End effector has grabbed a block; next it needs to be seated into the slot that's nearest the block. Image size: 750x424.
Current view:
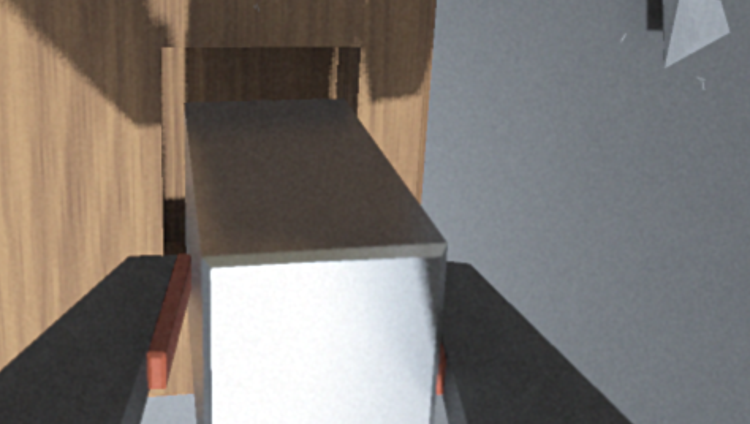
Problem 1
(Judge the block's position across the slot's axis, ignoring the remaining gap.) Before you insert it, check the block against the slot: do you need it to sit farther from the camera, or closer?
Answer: Closer

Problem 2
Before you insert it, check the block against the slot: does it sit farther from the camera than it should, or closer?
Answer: Farther

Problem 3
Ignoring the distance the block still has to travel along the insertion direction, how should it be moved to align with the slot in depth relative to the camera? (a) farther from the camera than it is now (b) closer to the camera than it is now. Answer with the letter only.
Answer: b

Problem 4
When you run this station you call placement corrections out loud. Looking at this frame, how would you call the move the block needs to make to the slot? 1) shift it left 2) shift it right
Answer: 2

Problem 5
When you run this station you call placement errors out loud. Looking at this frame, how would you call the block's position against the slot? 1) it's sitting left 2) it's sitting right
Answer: 1
